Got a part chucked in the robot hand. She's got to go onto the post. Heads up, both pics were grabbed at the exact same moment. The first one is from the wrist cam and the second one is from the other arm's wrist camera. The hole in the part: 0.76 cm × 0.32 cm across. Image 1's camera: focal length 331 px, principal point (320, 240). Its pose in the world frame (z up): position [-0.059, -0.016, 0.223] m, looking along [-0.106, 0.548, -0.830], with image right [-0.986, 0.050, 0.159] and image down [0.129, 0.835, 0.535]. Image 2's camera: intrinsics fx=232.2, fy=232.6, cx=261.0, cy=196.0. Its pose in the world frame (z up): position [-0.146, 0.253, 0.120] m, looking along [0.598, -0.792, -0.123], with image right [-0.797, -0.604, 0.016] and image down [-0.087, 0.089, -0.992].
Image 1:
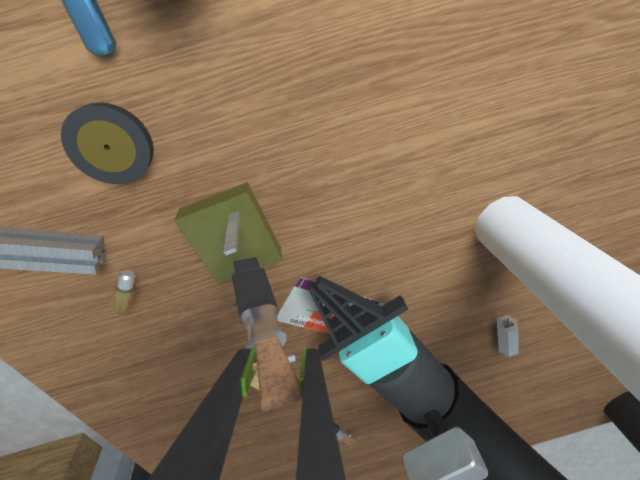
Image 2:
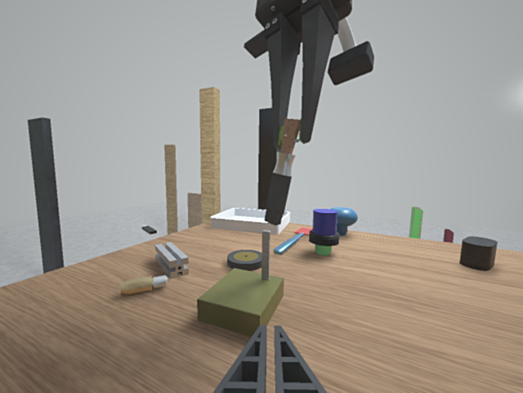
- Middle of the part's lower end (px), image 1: (245, 265)
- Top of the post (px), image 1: (230, 252)
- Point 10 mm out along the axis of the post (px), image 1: (228, 263)
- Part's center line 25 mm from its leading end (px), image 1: (253, 292)
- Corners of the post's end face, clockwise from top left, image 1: (224, 253), (234, 250), (235, 251), (226, 255)
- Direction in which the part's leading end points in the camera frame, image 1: [-0.33, -0.46, 0.82]
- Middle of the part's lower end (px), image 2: (272, 222)
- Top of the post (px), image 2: (266, 230)
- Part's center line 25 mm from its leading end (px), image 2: (278, 194)
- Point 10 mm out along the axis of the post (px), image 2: (266, 219)
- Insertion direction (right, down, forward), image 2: [-0.02, 0.99, 0.12]
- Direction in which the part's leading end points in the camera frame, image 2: [-0.18, 0.96, 0.19]
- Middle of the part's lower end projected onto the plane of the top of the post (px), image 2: (272, 233)
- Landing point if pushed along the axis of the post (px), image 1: (246, 255)
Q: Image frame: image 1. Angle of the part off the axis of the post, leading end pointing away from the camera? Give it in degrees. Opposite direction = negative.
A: 5
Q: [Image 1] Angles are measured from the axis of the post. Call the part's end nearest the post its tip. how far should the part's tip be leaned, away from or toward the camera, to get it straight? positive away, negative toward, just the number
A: -5°
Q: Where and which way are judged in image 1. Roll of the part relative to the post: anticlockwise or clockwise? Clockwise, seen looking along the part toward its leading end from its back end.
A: Clockwise
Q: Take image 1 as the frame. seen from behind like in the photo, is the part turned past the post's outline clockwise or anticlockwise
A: clockwise
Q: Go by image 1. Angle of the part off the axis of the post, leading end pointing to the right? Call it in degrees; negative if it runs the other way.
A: -9
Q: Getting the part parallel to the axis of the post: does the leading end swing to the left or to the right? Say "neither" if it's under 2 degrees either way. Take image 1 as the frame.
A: Right
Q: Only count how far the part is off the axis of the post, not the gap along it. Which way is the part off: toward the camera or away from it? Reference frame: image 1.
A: Away from the camera, 1 mm.
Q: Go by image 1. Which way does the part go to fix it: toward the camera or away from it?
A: Toward the camera, 1 mm.
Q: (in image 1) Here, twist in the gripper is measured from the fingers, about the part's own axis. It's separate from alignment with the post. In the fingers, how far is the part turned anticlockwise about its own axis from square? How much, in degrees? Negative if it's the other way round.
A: 1
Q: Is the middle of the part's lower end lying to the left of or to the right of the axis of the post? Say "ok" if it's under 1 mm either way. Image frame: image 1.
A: Right
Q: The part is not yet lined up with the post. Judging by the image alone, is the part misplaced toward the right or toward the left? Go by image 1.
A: Toward the right
